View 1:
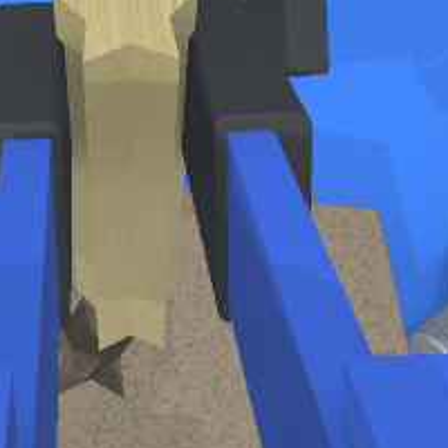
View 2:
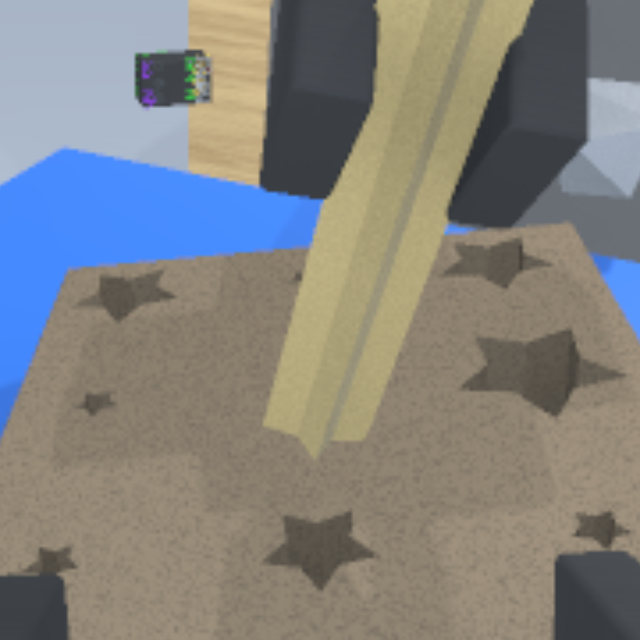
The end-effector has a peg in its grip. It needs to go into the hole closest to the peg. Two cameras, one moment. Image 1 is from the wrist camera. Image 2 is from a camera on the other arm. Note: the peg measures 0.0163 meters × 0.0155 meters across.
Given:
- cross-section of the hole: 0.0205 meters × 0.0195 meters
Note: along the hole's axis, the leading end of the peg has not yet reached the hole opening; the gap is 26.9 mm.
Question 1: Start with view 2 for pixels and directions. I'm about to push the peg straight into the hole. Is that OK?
Not yet. Swing the peg's back end 16.4° left and 10.0° farther from the camera, pivoting on its tip. Move the peg 1.2 mm left. Then slide it straight in.
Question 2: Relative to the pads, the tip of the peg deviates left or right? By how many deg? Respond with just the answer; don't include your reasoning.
0.0°
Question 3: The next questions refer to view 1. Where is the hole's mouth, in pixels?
(91, 342)
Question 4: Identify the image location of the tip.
(127, 304)
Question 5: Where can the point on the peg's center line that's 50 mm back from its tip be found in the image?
(127, 129)
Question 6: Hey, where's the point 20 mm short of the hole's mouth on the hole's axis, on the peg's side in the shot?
(122, 315)
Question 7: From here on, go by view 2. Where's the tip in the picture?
(313, 420)
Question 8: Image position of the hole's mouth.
(318, 546)
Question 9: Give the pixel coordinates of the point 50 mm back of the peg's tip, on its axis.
(404, 138)
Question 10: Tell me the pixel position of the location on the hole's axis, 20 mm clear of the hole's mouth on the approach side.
(309, 455)
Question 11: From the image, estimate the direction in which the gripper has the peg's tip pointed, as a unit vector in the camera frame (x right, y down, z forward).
[-0.17, 0.71, 0.69]
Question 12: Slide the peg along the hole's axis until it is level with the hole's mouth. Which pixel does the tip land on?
(325, 545)
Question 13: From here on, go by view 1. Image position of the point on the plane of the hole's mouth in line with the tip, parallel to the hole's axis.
(84, 342)
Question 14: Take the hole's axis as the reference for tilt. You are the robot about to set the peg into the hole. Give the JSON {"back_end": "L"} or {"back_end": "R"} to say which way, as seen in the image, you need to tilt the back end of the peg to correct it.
{"back_end": "R"}
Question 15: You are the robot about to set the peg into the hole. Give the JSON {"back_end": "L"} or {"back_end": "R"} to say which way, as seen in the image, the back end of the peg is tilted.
{"back_end": "L"}
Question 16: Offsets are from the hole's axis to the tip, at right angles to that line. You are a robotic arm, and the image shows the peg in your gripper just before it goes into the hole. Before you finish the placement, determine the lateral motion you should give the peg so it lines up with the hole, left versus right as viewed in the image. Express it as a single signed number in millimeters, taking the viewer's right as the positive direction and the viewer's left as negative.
+1.2 mm
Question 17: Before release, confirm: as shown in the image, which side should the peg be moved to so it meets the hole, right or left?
Right
